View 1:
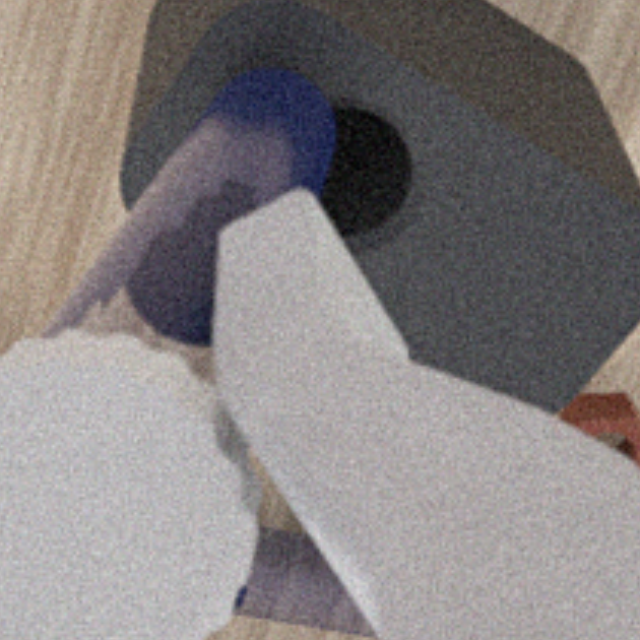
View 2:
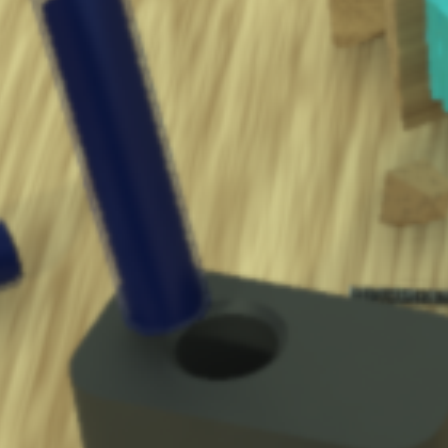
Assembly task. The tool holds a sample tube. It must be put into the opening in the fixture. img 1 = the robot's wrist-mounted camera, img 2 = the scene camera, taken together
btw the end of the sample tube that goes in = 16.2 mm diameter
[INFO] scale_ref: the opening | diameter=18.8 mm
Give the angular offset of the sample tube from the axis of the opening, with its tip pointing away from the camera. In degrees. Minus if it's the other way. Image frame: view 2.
-12
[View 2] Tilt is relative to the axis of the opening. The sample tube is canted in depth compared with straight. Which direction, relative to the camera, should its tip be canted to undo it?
Away from the camera
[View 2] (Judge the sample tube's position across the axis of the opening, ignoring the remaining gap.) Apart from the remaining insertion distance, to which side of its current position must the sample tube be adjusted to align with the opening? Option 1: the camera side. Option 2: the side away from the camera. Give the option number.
1
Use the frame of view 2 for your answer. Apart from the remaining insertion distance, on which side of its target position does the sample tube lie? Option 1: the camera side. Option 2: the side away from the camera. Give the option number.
2
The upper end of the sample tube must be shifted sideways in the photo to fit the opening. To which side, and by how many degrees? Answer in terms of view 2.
Right, 7°
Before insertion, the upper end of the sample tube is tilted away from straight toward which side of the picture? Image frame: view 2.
Left
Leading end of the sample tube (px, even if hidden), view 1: [271, 130]
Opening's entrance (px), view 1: [340, 179]
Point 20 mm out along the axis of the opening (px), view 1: [347, 254]
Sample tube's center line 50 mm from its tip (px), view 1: [220, 233]
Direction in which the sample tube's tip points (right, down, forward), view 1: [0.11, -0.24, 0.96]
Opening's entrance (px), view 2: [225, 339]
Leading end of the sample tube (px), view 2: [169, 314]
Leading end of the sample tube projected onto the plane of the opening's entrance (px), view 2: [170, 322]
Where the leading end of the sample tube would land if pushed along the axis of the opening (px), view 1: [271, 124]
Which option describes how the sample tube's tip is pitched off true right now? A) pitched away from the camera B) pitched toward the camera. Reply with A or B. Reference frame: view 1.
A
